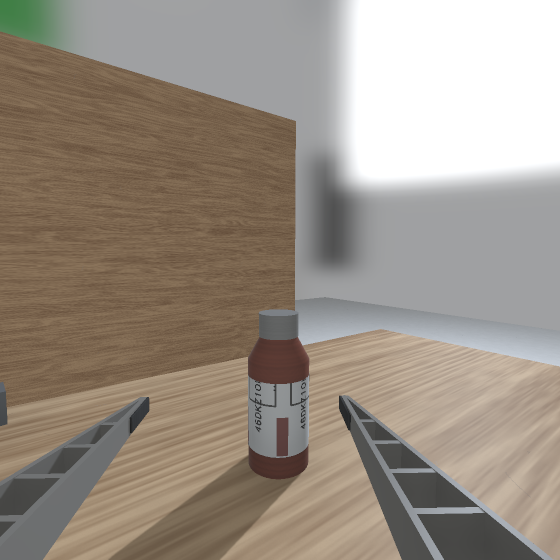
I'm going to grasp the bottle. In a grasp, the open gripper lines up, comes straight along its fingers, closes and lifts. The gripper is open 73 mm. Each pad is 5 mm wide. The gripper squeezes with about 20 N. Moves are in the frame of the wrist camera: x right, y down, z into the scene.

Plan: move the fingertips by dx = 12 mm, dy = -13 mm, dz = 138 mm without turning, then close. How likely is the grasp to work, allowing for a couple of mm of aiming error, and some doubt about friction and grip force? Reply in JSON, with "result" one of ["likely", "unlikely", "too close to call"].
{"result": "likely"}
